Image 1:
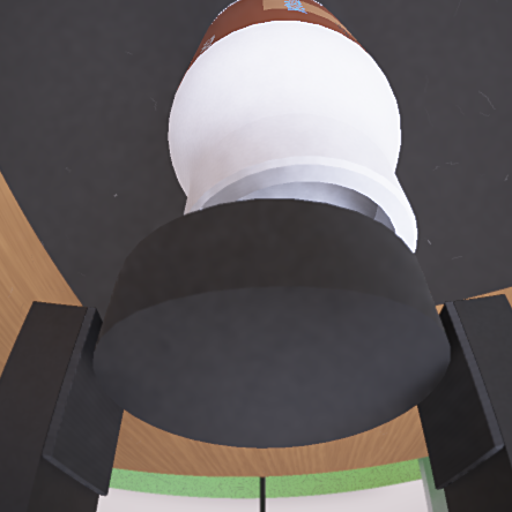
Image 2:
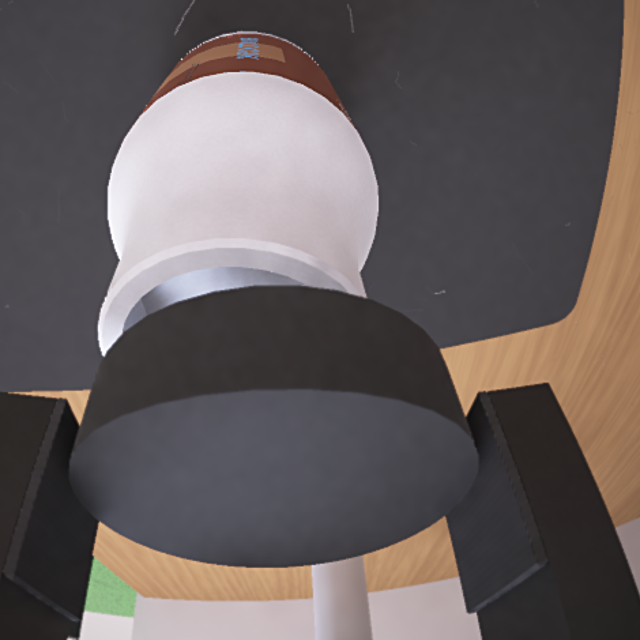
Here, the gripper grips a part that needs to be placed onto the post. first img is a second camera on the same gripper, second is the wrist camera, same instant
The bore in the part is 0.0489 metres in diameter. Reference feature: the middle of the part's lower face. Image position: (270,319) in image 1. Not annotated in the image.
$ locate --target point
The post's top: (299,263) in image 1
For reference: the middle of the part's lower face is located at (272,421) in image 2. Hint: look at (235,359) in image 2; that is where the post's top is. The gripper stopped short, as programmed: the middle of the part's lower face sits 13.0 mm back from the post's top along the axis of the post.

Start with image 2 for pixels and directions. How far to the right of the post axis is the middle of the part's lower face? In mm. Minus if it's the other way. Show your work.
Leading end at (272,421), post at (235,359)
Gap along the axis ≈ 13.0 mm
Pushed straight on, it lands at (270,357)
Its miss has a component of 35.3 px right
Scale that way ≈ 6.0 px/mm
Offset = 35.3 / 6.0 = 5.9 mm
=> +5.9
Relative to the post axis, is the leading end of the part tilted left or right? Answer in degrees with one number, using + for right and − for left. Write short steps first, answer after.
Leading end at (272,421)
10 mm back along its center line: (273,479)
If it were straight, that would be at (273,479)
The difference has a component of 0.0 px right
At about 7.45 px/mm, that's 0.0 / 7.45 = 0.0 mm
Its tail end leans asin(0.0 / 10) = 0° that way
=> 0
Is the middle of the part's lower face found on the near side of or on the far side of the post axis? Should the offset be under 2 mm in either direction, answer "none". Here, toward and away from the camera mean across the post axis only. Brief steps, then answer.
Image 2: leading end at (272,421), post at (235,359)
Image 1: leading end at (270,319), post at (299,263)
Let g be the gap along the axis, d the offset away from image 2's camera, and s the offset to the right in image 2
s ≈ 5.9 mm
In image 2 it looks 9.1 mm out along the axis: 0.74 g + 0.67 d - 0.03 s = 9.1
In image 1 it looks 9.1 mm out along the axis: 0.73 g - 0.68 d - 0.11 s = 9.1
Solving: g = 12.9 mm, d = -0.4 mm
=> none
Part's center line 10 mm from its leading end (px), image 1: (272,370)
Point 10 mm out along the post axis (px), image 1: (303,304)
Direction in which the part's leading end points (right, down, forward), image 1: [0.00, -0.54, 0.84]
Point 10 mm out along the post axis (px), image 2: (233,406)
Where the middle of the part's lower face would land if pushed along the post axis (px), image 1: (269,265)
